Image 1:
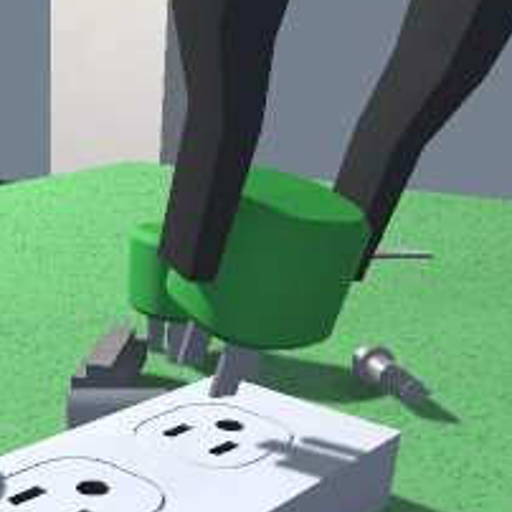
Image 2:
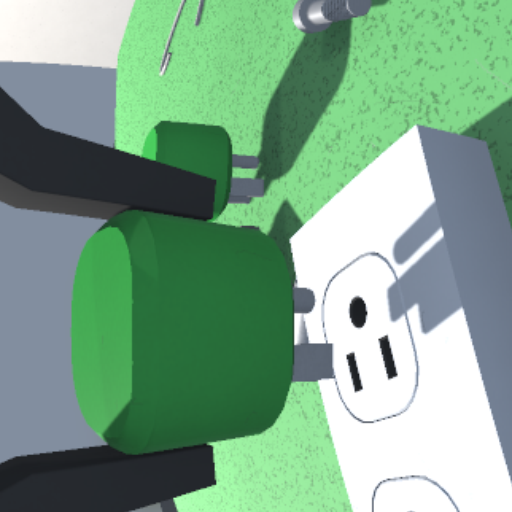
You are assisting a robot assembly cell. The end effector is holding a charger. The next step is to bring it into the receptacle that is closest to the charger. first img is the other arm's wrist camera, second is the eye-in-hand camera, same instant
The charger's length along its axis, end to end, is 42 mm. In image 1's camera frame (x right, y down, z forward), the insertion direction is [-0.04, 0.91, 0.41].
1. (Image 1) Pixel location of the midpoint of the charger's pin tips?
(223, 378)
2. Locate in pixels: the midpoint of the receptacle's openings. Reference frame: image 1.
(214, 432)
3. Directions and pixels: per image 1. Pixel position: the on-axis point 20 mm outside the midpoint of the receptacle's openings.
(221, 346)
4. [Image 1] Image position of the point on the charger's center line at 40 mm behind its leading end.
(283, 203)
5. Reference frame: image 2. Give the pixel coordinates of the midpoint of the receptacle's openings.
(364, 340)
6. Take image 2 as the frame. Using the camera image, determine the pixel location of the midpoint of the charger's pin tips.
(308, 332)
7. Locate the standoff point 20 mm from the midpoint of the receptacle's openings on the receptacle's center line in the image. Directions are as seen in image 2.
(274, 351)
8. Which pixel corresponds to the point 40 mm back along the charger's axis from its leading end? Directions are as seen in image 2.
(110, 332)
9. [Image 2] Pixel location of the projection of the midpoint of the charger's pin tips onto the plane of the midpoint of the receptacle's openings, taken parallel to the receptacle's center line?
(358, 327)
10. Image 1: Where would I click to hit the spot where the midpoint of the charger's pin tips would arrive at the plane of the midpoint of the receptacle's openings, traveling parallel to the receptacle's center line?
(219, 427)
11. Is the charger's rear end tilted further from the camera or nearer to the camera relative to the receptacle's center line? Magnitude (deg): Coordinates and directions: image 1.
Nearer, 8 deg
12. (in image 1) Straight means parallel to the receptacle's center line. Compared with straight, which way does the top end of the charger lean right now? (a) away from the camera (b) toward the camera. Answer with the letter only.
b
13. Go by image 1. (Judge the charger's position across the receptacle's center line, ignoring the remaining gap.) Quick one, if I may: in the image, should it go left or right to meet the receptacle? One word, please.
left
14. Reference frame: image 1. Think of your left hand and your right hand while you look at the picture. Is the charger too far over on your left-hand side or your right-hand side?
It's too far over on the right-hand side.
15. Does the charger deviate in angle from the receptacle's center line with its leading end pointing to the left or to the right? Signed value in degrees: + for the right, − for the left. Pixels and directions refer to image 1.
-12
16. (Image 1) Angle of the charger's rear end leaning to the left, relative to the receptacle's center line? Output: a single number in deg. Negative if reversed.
-12
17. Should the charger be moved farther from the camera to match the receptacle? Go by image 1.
No
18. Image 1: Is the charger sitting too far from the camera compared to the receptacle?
Yes
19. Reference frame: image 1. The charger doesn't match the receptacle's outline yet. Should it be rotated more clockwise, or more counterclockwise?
It should be rotated more counterclockwise.
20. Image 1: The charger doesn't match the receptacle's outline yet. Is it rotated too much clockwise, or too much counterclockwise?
It's rotated too much clockwise.
